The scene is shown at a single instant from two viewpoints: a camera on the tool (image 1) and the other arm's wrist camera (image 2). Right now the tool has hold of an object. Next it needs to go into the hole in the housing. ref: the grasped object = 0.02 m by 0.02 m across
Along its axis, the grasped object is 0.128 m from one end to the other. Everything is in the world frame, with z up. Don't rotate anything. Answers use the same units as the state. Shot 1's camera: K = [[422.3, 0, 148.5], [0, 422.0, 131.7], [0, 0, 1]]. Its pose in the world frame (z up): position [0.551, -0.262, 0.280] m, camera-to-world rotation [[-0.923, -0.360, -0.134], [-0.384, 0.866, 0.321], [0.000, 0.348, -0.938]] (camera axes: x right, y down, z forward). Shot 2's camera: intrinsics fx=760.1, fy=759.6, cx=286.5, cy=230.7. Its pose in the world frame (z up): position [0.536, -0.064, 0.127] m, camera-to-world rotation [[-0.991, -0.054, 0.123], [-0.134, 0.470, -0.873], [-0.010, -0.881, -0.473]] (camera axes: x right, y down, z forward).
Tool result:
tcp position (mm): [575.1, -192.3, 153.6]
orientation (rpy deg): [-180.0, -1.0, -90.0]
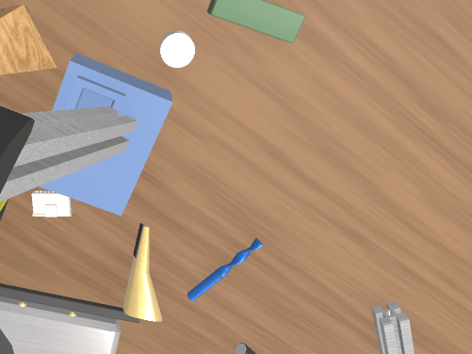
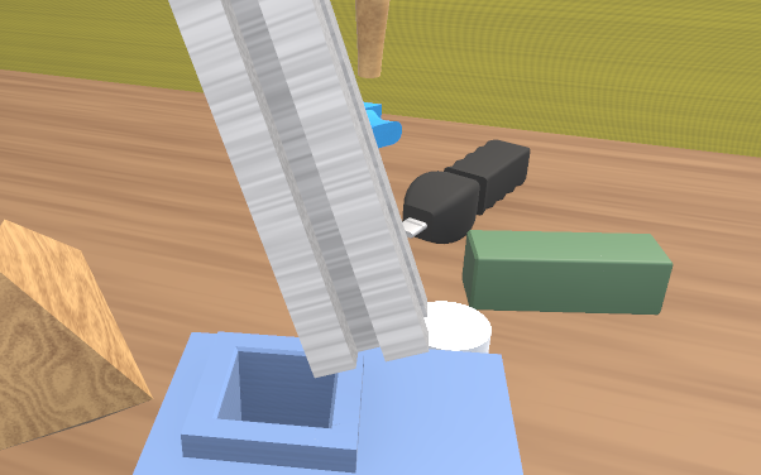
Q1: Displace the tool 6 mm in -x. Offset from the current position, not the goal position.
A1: [-6.0, 0.0, 0.0]

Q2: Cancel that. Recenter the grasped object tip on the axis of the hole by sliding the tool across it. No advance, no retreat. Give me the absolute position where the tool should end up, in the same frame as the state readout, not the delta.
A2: [592.4, -193.3, 153.6]

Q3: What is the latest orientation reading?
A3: [-180.0, -1.0, -90.0]
